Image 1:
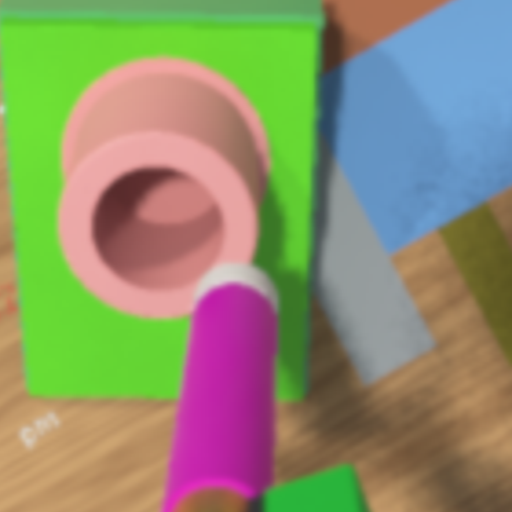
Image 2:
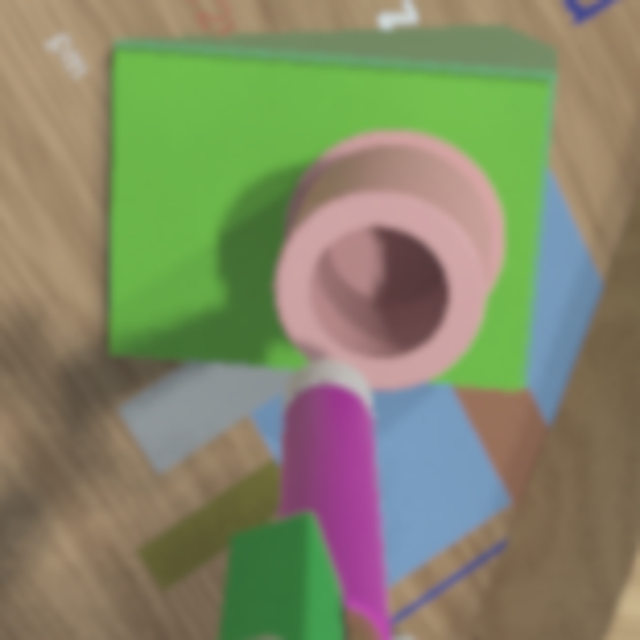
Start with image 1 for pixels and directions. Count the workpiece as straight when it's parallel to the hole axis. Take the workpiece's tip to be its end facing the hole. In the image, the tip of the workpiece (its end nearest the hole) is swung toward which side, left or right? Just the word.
right
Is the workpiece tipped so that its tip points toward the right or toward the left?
Its tip points toward the right.
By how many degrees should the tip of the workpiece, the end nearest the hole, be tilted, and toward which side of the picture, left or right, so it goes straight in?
2° to the left
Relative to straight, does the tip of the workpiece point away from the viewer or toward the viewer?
away
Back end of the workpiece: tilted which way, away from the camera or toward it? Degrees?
Toward the camera, 7°
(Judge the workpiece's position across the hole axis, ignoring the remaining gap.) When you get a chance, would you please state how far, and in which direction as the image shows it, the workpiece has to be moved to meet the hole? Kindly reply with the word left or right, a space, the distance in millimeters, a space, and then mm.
left 12.4 mm
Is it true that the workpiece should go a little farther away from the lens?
No
